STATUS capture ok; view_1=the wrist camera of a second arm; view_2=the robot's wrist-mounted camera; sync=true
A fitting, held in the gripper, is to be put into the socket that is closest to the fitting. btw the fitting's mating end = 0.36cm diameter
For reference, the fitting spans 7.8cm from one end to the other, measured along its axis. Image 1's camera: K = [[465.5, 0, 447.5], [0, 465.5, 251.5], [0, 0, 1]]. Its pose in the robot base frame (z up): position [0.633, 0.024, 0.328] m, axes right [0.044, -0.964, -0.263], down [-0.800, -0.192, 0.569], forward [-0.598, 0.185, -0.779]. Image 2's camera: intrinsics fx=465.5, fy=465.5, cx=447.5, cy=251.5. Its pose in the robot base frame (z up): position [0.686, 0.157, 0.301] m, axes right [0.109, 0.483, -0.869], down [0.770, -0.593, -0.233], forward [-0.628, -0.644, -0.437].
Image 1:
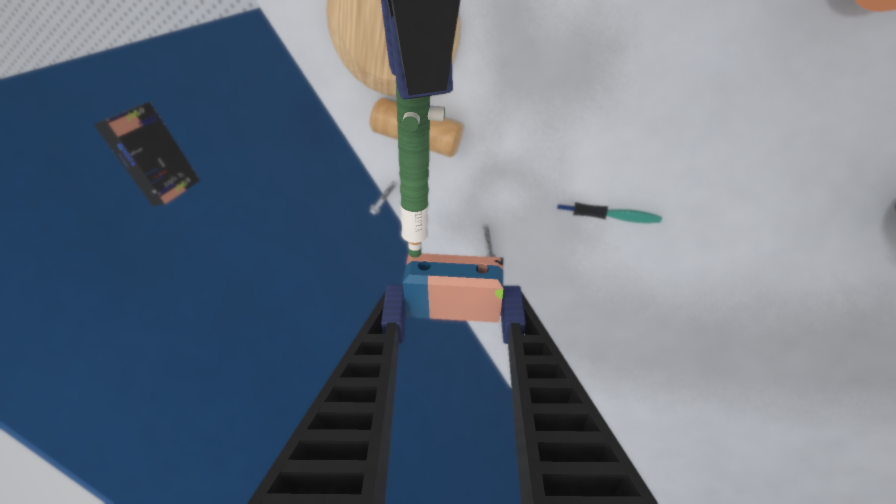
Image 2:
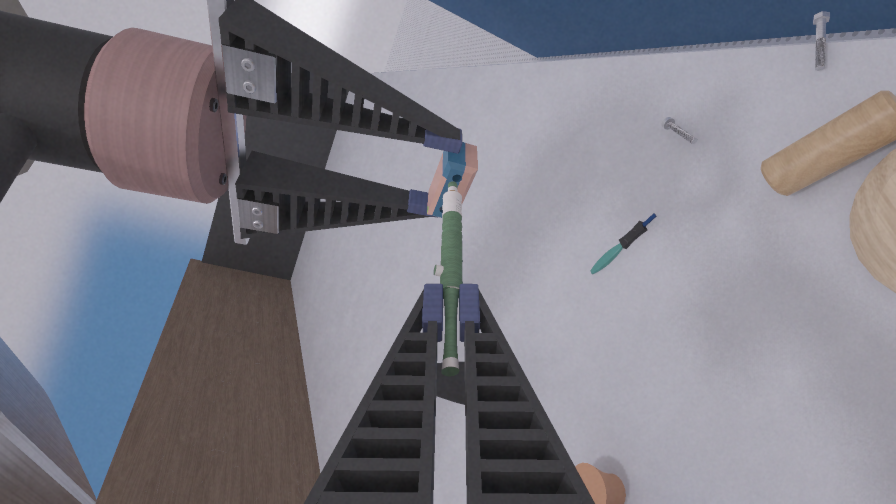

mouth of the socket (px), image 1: (424, 265)
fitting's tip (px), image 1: (415, 253)
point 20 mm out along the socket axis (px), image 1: (421, 214)
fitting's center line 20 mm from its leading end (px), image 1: (414, 197)
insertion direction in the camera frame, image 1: [0.01, 0.71, 0.70]
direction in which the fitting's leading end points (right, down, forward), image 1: [-0.04, 0.72, 0.70]
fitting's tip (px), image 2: (452, 184)
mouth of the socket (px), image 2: (457, 178)
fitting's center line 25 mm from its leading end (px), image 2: (452, 231)
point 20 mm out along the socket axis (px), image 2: (457, 211)
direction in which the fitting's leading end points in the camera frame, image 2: [0.01, -0.75, 0.66]
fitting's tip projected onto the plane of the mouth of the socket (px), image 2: (452, 173)
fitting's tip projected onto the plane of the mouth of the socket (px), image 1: (416, 271)
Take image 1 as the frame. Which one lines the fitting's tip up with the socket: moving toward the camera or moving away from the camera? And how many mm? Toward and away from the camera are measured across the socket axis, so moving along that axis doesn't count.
2.2 mm away
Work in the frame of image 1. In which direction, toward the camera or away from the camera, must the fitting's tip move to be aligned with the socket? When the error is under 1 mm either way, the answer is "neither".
away
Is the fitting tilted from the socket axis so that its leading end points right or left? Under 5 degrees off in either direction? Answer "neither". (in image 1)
neither
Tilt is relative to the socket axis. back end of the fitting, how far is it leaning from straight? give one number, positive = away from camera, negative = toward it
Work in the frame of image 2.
+3°
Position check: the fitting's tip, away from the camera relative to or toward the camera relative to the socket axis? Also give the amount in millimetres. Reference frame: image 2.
2.8 mm toward
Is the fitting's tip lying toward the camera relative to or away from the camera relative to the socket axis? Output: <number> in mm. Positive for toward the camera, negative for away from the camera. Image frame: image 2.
2.8
